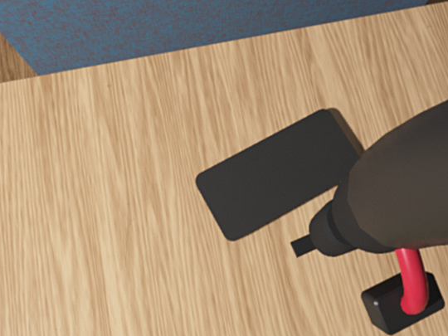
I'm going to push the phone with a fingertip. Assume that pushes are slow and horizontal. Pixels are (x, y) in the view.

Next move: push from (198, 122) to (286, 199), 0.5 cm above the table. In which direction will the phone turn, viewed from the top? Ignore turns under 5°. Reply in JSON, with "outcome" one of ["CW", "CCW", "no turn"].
{"outcome": "CCW"}
